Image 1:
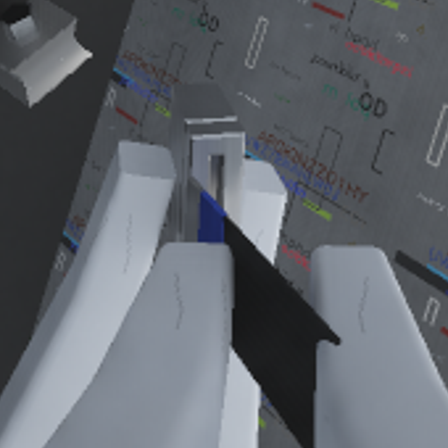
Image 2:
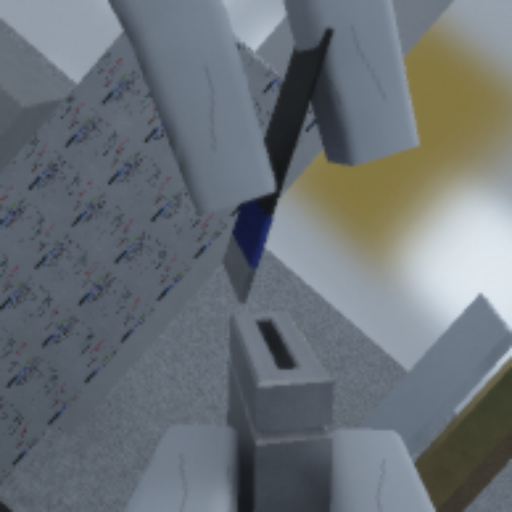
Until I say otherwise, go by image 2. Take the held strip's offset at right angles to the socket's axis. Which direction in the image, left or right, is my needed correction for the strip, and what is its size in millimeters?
Right, 5.3 mm
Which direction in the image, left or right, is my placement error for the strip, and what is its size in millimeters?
Left, 5.3 mm
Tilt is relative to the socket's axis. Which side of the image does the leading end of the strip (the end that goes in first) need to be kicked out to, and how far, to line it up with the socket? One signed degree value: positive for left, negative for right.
-17°
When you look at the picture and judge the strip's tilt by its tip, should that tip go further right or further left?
The tip should go further right.
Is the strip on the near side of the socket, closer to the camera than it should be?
No
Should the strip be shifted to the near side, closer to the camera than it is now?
Yes
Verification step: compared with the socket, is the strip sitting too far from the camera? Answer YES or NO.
YES
